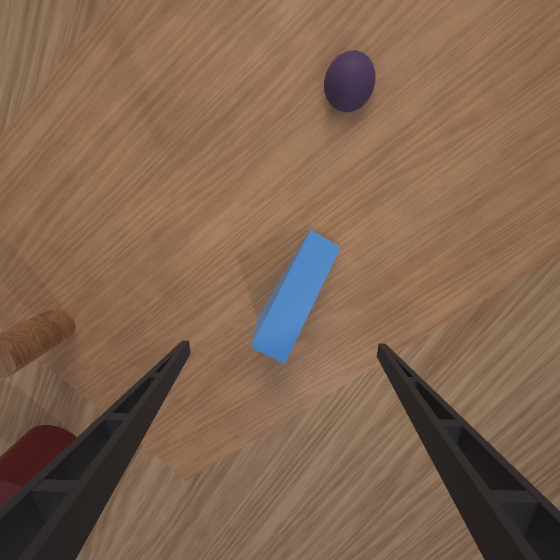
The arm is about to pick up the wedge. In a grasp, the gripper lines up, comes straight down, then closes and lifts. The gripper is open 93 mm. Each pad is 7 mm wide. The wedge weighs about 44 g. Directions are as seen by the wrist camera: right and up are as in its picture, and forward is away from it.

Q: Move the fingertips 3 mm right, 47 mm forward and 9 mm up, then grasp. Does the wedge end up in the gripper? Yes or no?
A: No

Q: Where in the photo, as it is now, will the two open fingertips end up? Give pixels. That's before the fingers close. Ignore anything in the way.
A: (217, 316) and (355, 318)

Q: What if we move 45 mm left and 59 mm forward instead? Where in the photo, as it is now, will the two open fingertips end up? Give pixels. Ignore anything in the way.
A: (155, 326) and (284, 328)

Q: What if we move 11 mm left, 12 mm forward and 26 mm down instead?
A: (176, 389) and (348, 393)

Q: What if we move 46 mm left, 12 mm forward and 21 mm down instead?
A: (113, 379) and (284, 382)

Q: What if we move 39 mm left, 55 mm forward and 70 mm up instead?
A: (161, 228) and (292, 229)

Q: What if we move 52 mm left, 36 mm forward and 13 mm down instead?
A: (126, 353) and (273, 356)

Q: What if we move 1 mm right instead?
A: (190, 347) and (378, 350)

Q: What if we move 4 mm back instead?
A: (186, 349) and (380, 352)
